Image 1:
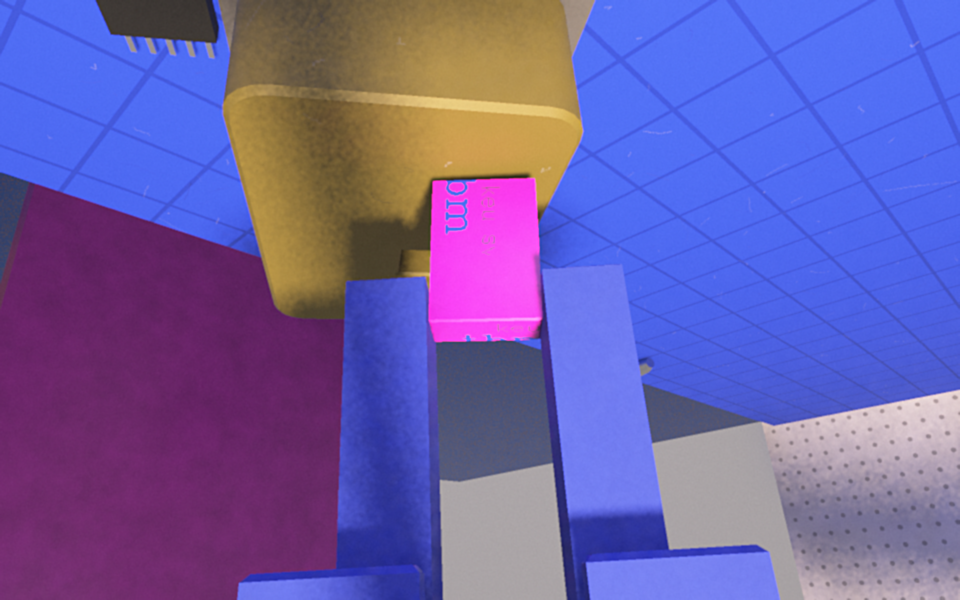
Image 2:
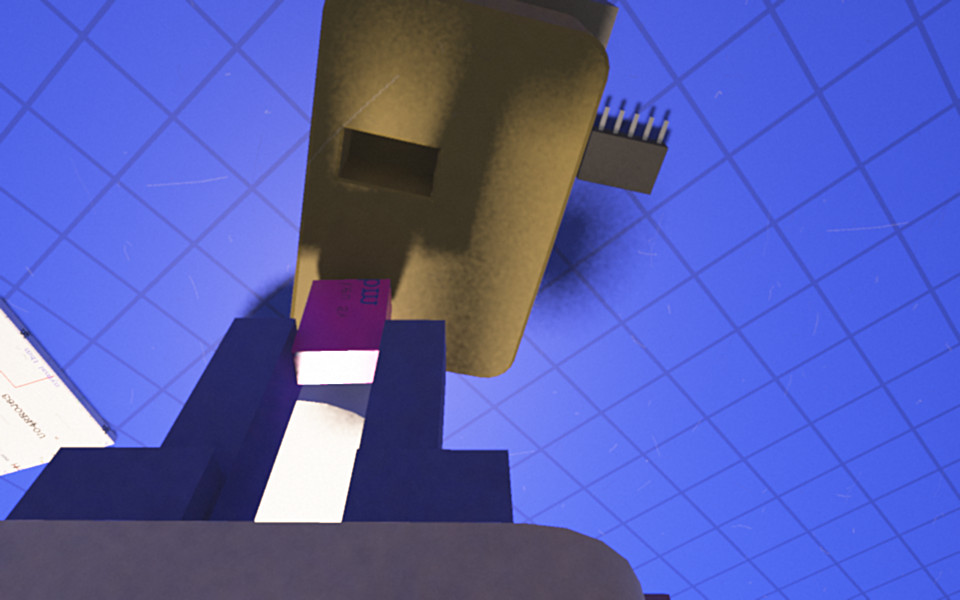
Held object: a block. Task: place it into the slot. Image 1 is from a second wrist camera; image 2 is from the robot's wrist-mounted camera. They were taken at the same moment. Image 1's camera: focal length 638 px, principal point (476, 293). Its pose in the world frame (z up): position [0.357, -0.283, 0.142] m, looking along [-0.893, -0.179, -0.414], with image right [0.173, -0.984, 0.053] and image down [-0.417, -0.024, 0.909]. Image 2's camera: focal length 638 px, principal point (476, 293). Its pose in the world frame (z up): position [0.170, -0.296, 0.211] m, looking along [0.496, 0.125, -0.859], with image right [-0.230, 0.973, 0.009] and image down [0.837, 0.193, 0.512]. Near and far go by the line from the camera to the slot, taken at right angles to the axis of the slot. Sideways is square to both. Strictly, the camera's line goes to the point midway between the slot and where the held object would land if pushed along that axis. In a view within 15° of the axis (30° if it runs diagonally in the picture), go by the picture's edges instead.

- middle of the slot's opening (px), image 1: (445, 264)
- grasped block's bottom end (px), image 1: (484, 192)
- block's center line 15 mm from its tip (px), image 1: (485, 261)
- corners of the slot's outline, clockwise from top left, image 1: (401, 251), (494, 254), (484, 276), (398, 274)
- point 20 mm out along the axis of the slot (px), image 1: (448, 342)
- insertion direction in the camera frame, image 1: [-0.05, -0.91, 0.41]
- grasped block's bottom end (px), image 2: (353, 294)
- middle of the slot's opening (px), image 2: (388, 164)
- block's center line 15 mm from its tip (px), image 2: (346, 329)
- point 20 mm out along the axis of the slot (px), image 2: (377, 198)
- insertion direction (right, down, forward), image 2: [-0.01, -0.51, 0.86]
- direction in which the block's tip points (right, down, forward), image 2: [-0.06, -0.54, 0.84]
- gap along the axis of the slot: 2.2 mm
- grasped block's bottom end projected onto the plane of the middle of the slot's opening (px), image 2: (354, 289)
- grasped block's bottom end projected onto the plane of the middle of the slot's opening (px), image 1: (483, 182)
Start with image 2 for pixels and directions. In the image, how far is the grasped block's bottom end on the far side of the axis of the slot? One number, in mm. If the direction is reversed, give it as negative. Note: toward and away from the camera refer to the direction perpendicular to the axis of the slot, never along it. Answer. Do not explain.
34.7
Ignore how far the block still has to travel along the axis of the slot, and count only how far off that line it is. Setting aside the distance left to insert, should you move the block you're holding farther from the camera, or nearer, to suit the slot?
Nearer
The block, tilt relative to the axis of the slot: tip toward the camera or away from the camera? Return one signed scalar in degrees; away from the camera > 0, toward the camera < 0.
-1
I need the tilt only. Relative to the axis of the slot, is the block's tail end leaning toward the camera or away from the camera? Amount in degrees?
1° away
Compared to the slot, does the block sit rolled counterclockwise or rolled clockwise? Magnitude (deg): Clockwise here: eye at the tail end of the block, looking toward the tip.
12° counterclockwise
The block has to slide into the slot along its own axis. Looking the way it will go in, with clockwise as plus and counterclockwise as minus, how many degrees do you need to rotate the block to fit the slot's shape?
+12°
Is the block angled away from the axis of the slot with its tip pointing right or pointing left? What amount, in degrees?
3° left
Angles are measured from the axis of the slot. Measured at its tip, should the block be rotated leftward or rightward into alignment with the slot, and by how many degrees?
Rightward, 3°
